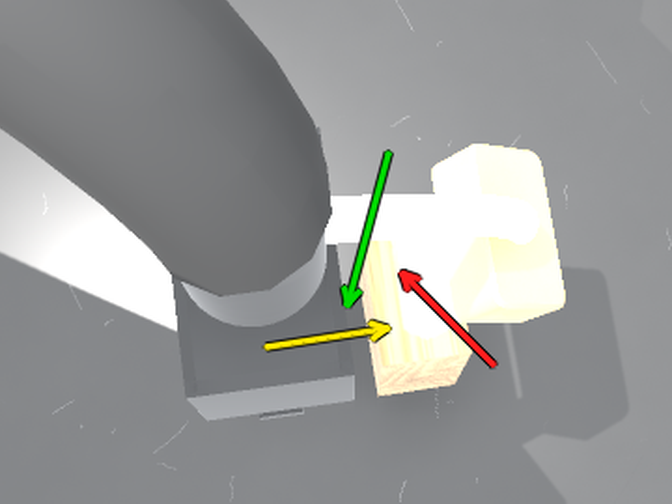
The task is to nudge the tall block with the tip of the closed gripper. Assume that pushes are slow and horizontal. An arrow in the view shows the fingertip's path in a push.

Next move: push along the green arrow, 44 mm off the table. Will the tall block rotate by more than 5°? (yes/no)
yes
